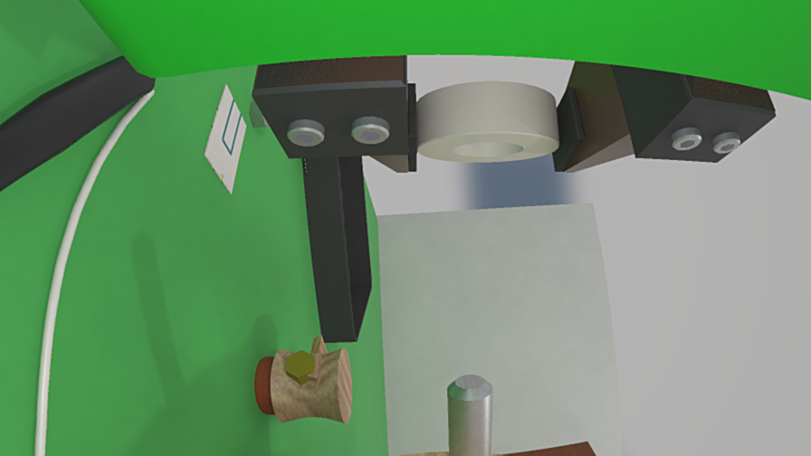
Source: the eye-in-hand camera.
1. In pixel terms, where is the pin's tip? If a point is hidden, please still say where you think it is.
x=469, y=381

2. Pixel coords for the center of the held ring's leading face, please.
x=487, y=150

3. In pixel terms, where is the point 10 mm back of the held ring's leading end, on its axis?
x=485, y=106

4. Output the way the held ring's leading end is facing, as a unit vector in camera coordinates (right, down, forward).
[0.01, 1.00, -0.02]

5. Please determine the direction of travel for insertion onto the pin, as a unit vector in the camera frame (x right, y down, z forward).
[0.07, 0.99, 0.16]

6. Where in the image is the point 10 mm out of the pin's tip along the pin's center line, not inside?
x=469, y=344

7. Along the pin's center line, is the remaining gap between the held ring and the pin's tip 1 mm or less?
No

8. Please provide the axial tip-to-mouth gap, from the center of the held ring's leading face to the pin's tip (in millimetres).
53.2 mm

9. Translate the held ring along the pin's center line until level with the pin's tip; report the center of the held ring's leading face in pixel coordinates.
x=492, y=370

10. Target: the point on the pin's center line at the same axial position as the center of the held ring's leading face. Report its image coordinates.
x=462, y=151

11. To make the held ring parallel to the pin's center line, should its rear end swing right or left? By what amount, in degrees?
Left, 1 deg

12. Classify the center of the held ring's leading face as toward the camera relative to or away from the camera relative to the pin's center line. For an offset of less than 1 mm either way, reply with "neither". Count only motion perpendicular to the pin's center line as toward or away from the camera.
Away

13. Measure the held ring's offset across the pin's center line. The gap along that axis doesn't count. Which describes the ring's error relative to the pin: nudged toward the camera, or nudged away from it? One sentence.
It's nudged away from the camera.

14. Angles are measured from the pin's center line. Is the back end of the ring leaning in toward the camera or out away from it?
away

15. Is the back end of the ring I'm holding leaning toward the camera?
No.

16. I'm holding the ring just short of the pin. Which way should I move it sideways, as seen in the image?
Left.

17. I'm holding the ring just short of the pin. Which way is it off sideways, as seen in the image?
Right.
